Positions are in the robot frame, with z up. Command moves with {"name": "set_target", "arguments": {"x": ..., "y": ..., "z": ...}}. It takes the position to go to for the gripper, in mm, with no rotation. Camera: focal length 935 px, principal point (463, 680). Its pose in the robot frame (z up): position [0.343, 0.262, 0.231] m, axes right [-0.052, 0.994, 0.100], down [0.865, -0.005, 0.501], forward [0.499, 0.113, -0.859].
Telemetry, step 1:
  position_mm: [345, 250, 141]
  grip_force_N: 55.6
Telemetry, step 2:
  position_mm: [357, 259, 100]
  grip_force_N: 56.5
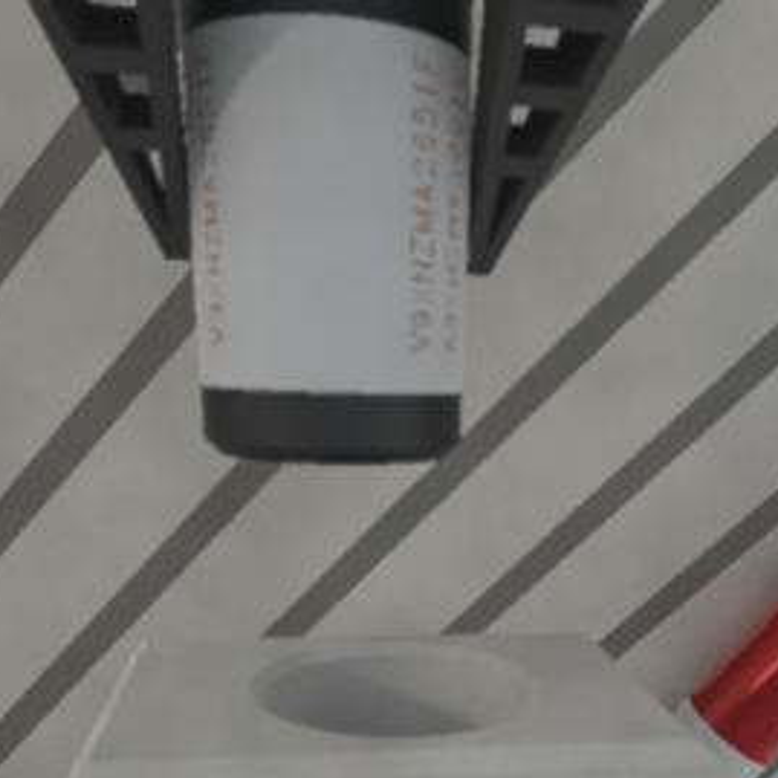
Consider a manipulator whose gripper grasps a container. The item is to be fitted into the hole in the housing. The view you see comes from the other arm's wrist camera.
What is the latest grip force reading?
56.5 N
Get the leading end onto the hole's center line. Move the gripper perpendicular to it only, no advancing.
{"name": "set_target", "arguments": {"x": 355, "y": 267, "z": 110}}
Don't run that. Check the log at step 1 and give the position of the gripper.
[345, 250, 141]
